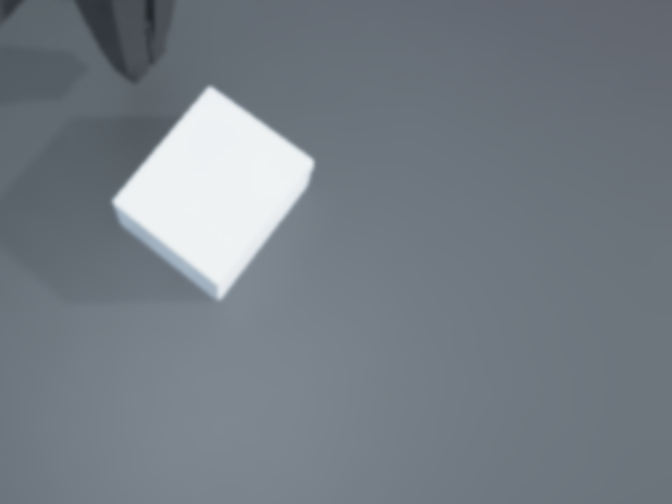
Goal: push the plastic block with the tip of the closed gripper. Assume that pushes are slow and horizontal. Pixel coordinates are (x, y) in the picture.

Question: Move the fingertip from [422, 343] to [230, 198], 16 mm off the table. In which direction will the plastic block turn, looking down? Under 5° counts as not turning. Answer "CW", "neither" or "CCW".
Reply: neither
